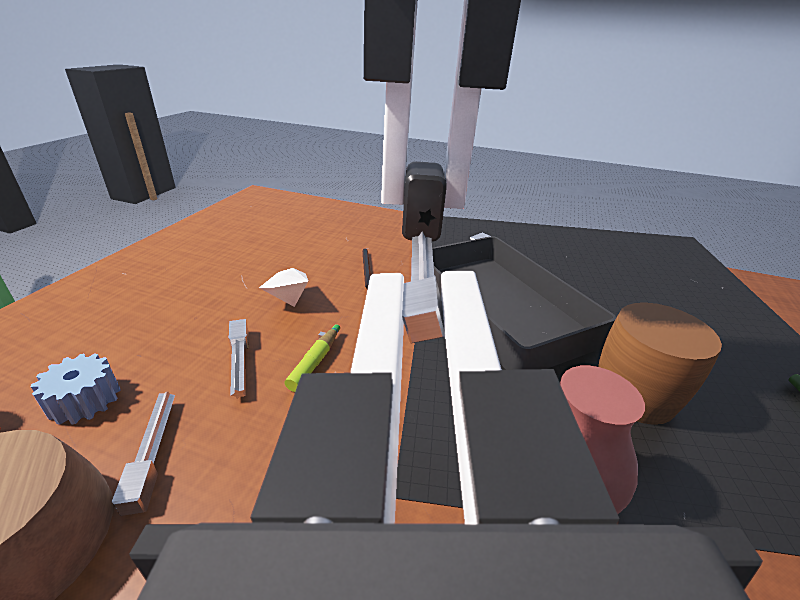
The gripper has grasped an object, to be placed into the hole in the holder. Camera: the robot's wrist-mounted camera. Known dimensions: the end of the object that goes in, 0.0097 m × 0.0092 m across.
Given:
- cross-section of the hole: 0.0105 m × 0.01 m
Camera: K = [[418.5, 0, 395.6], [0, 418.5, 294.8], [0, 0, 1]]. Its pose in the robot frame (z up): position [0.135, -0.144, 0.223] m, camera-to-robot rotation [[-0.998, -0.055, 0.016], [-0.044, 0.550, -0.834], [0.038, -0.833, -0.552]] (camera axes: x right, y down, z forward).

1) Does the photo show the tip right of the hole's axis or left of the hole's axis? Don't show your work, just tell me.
left
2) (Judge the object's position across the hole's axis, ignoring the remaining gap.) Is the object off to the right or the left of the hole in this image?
The left
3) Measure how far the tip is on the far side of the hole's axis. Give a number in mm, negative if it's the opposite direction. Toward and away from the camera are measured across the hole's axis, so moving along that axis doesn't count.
+3.9
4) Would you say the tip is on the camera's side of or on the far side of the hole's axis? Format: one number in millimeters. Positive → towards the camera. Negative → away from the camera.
-3.9
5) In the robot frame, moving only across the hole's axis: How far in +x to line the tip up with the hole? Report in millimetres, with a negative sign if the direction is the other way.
-2.6
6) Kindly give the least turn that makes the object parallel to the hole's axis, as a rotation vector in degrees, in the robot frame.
[0, 0, 0]
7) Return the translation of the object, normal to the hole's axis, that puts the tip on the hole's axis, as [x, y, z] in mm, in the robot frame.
[-2.6, -0.3, 4.3]
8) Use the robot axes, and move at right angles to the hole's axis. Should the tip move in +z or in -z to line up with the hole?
+z
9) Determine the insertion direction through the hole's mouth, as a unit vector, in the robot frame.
[0.00, -1.00, -0.06]
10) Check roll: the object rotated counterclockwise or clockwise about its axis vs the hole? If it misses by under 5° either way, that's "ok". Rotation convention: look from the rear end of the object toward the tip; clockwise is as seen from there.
counterclockwise
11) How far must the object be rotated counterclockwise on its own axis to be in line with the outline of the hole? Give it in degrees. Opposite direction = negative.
-19
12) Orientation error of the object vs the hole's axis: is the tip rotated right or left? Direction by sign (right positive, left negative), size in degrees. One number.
0
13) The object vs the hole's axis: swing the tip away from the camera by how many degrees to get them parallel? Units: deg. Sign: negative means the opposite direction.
0
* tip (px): [421, 240]
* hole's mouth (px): [426, 217]
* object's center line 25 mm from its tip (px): [422, 261]
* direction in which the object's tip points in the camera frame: [0.04, -0.50, 0.87]
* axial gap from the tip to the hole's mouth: 23.1 mm
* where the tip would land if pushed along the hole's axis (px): [421, 224]
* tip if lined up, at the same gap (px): [427, 232]
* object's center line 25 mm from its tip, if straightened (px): [422, 261]
